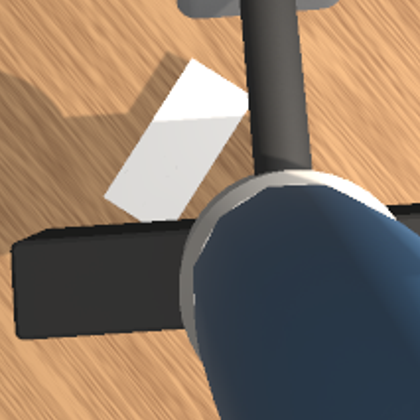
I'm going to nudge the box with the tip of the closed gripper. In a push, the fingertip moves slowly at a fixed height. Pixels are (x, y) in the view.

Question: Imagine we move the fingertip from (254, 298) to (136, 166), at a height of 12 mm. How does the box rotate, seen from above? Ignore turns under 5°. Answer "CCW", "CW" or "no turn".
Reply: CW
